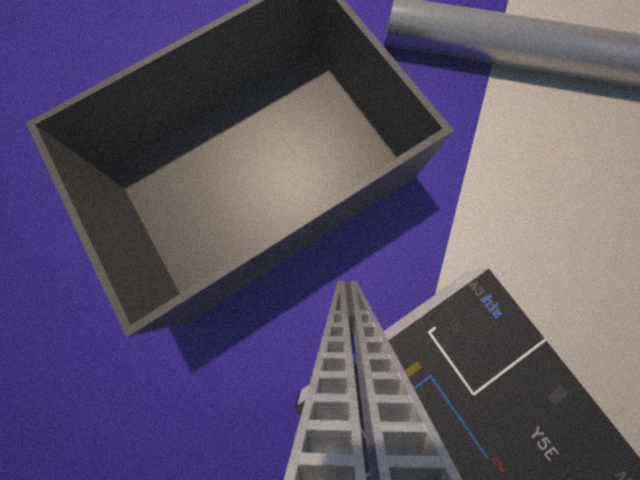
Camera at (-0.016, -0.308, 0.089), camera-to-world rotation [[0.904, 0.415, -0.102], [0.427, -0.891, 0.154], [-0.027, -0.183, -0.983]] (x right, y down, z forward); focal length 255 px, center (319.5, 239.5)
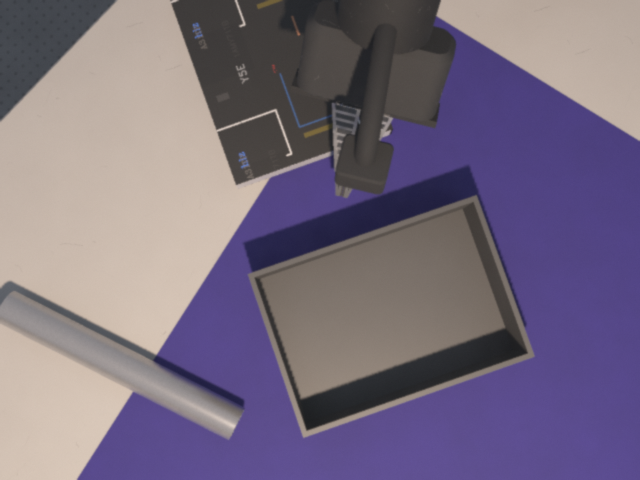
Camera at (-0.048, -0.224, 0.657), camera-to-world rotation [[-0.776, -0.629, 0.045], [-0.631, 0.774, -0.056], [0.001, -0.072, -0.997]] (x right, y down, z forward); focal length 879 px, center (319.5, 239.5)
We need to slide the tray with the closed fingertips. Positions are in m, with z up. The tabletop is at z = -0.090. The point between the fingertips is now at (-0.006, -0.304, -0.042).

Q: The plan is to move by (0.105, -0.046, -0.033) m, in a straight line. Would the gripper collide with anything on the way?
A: Yes.

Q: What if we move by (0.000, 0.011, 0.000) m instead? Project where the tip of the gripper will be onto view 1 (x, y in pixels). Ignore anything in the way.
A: (355, 269)

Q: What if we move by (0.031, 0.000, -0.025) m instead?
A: (391, 311)

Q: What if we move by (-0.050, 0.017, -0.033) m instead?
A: (284, 231)

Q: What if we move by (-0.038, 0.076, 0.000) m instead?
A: (340, 136)

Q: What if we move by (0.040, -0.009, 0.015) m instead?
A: (427, 350)

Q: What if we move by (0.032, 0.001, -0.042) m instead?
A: (387, 308)

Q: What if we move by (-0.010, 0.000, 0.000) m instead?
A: (328, 280)
